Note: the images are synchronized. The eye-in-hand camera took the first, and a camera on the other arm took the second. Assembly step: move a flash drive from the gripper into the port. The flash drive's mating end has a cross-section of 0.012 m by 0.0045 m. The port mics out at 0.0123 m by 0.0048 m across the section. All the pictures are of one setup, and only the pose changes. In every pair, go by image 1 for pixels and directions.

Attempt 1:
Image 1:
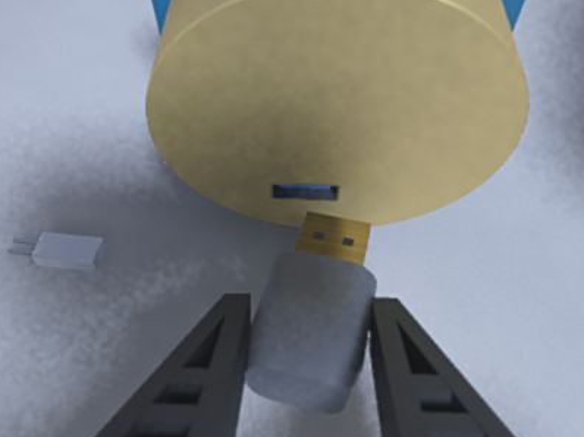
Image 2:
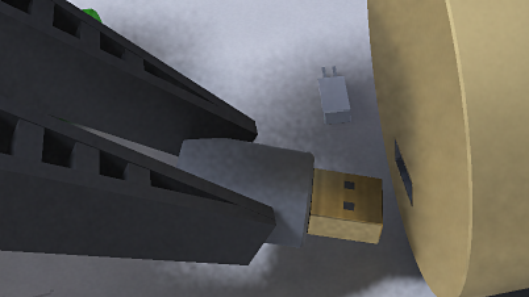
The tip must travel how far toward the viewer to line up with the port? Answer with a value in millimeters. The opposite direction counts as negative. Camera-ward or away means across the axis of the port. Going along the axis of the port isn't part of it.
2.3
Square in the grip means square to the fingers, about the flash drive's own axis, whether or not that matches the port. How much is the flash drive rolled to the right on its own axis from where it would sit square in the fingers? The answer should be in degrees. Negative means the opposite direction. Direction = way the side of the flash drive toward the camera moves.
1
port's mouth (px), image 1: (304, 192)
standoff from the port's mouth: 5.6 mm

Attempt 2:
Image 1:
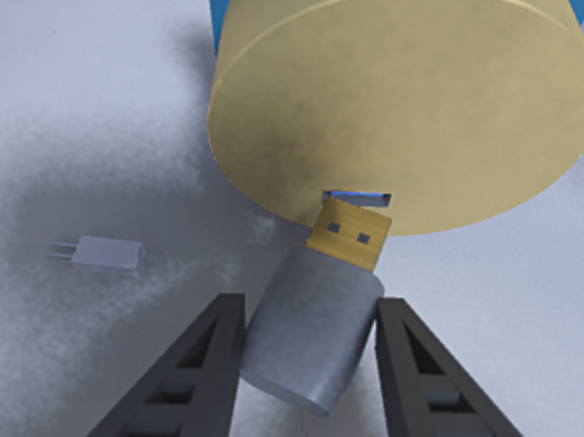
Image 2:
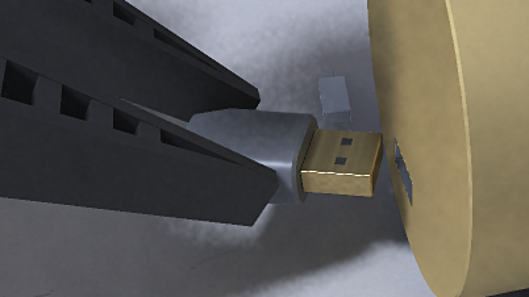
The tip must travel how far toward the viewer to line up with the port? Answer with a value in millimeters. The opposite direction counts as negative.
-2.4
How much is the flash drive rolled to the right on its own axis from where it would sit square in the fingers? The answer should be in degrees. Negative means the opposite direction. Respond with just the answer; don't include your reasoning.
0
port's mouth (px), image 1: (357, 199)
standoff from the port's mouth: 4.4 mm

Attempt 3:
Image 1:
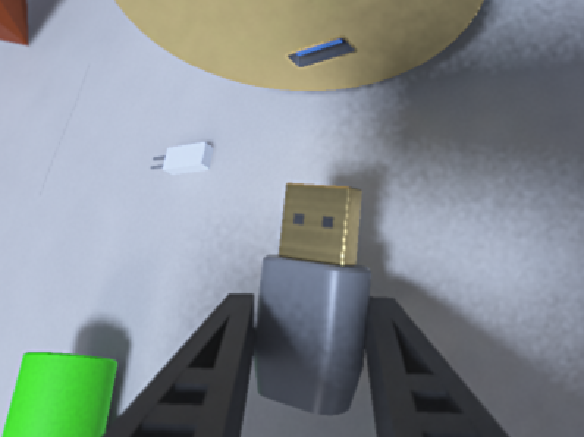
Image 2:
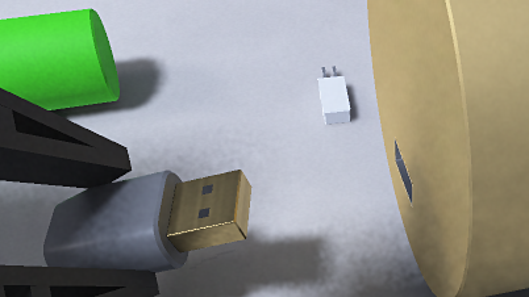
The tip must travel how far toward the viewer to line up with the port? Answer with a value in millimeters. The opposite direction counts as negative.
-2.2
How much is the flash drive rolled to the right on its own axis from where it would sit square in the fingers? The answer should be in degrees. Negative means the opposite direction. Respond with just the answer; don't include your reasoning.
-30
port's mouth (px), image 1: (320, 53)
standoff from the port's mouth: 27.6 mm

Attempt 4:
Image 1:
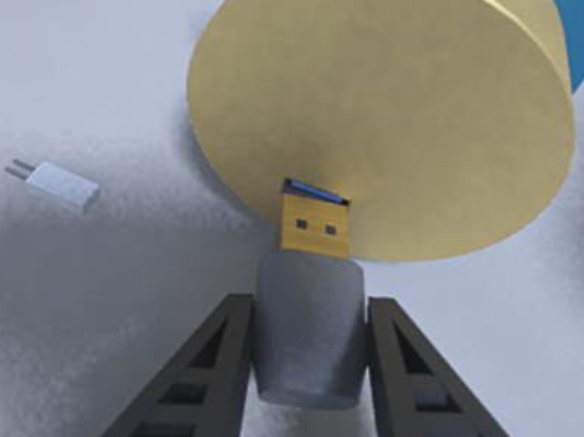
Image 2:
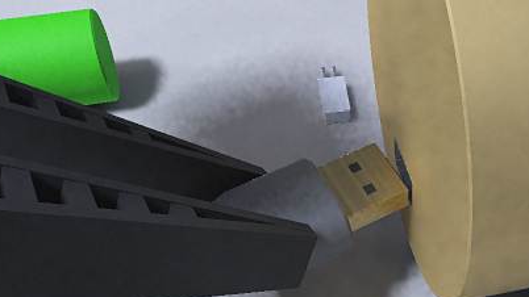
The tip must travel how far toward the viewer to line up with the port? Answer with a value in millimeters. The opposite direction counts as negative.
0.0
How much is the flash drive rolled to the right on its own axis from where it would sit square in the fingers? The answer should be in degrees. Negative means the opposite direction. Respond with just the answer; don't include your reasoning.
20
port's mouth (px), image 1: (314, 197)
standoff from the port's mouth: 2.0 mm

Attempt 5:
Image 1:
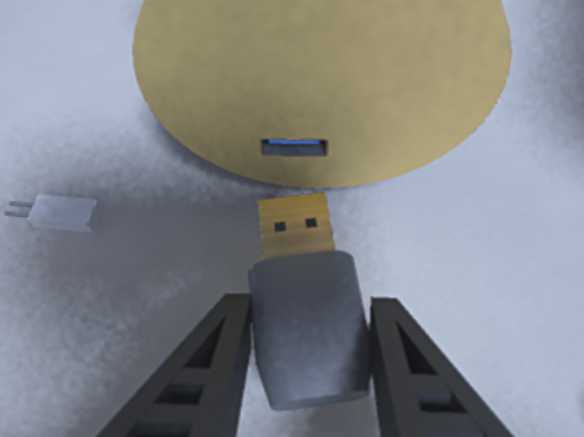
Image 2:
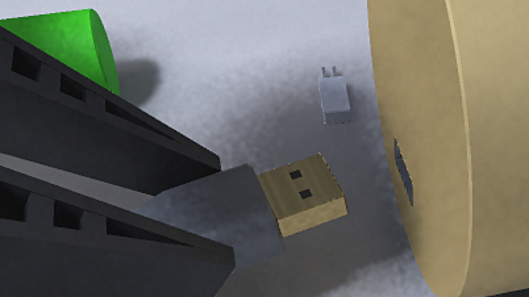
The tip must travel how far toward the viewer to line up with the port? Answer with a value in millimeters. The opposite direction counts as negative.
0.0
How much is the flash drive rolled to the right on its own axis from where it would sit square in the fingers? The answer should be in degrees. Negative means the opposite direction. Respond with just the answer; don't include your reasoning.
0
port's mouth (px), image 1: (293, 147)
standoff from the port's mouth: 12.1 mm
